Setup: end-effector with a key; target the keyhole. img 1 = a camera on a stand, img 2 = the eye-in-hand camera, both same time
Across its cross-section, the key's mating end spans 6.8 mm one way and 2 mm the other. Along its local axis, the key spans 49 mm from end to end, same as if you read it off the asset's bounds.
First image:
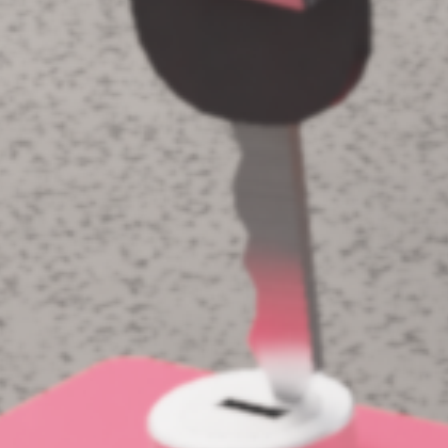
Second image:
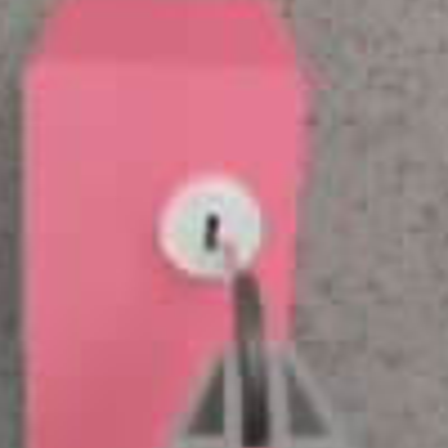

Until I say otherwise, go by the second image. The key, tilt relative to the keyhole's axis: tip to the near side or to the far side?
far side
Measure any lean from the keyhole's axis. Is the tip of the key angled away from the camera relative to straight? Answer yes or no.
yes
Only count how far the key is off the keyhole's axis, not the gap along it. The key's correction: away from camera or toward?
Toward the camera.
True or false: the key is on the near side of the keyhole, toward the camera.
False
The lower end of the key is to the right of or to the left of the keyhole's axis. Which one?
right
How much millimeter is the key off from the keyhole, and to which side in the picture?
2.6 mm to the right
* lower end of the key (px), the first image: [290, 398]
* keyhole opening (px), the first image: [251, 408]
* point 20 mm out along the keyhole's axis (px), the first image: [232, 197]
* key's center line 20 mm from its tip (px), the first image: [267, 186]
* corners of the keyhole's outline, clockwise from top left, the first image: [211, 406], [228, 396], [292, 411], [275, 421]
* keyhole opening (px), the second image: [211, 232]
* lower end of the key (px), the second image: [227, 243]
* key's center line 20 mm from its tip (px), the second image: [237, 298]
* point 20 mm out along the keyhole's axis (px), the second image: [217, 289]
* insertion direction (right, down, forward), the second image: [-0.07, -0.32, 0.95]
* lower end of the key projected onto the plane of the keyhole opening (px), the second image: [227, 242]
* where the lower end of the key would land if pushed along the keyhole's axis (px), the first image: [290, 400]
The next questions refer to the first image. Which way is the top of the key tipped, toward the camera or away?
away
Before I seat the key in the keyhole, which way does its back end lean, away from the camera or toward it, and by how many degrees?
Away from the camera, by 2 degrees.
